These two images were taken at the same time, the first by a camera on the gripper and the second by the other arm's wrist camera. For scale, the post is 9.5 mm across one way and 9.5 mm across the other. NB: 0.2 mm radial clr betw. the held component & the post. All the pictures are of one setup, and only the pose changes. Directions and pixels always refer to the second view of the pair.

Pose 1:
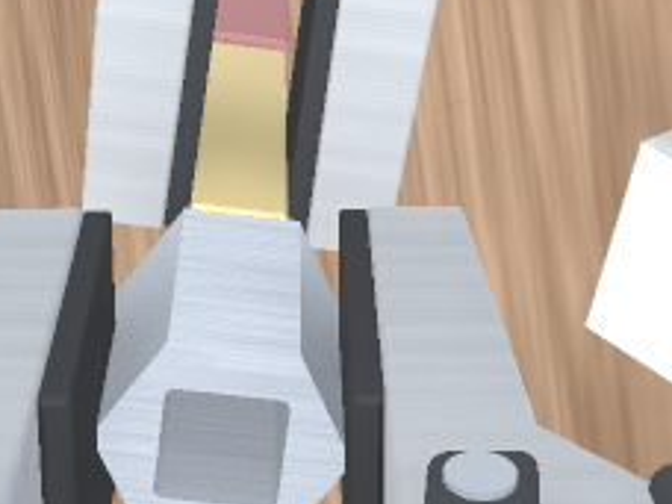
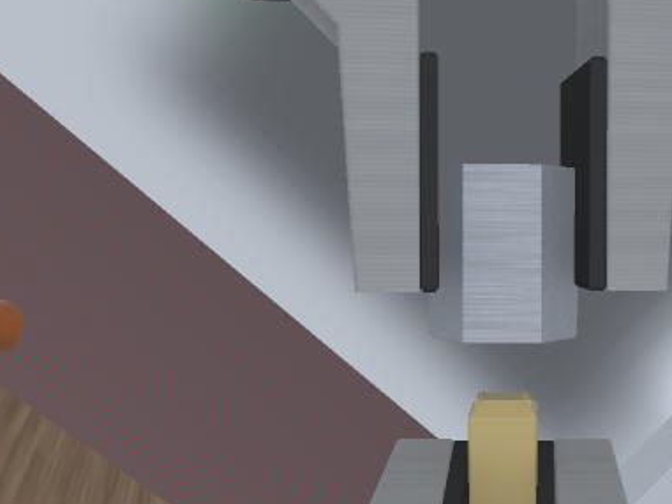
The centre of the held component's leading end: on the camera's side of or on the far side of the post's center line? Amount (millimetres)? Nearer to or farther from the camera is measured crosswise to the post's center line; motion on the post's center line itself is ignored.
0 mm
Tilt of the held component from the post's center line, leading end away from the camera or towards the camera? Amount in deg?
Towards, 3 degrees

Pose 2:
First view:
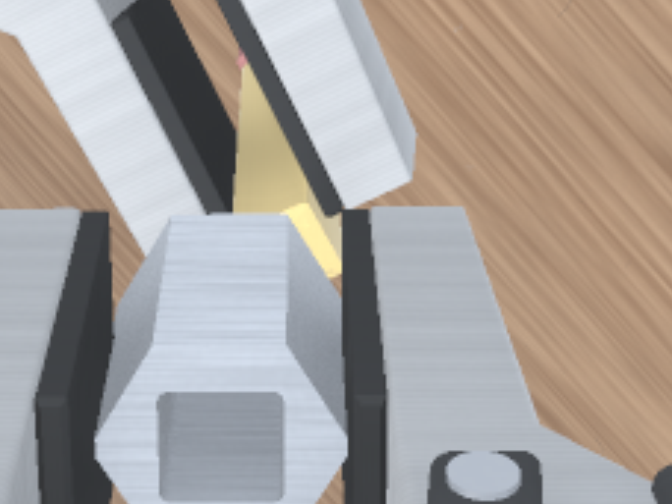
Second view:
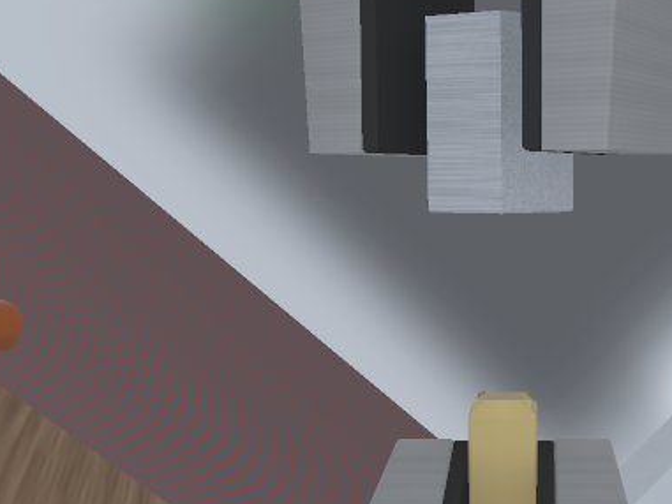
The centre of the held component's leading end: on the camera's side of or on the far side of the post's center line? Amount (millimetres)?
Camera's side, 11 mm
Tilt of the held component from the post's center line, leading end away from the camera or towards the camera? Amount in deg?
Away, 1 degree

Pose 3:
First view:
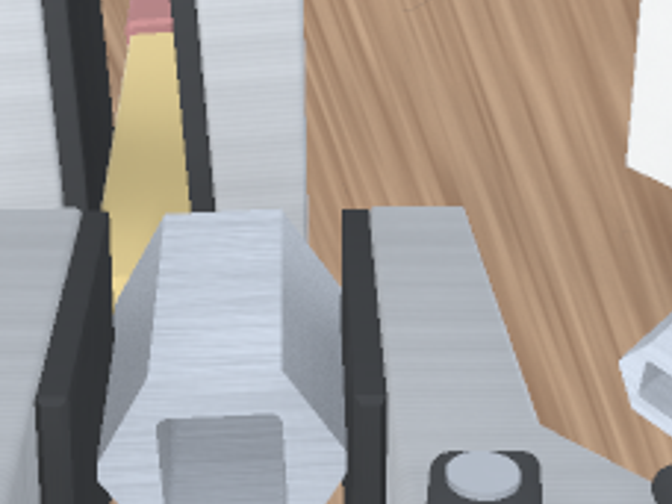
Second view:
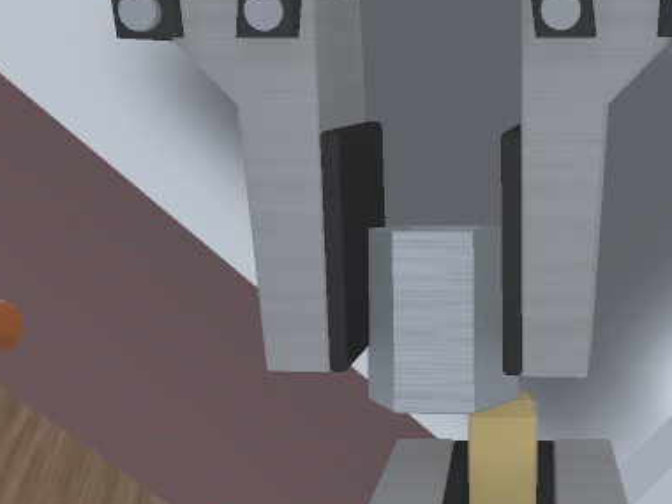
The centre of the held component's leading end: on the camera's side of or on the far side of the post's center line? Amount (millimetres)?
Camera's side, 3 mm
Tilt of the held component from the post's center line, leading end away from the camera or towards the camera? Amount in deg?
0 degrees
